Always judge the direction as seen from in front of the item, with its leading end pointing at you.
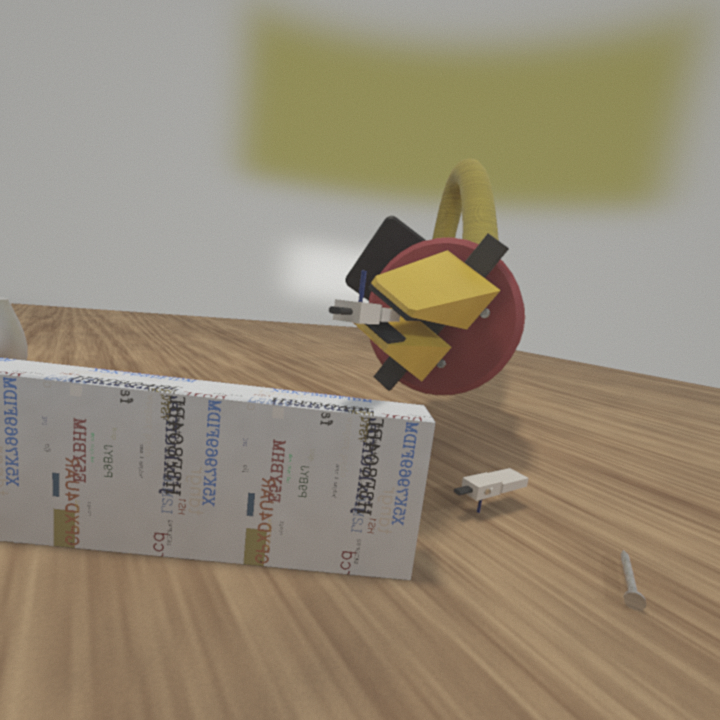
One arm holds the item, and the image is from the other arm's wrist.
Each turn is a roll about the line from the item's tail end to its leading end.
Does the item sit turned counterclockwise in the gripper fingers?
yes
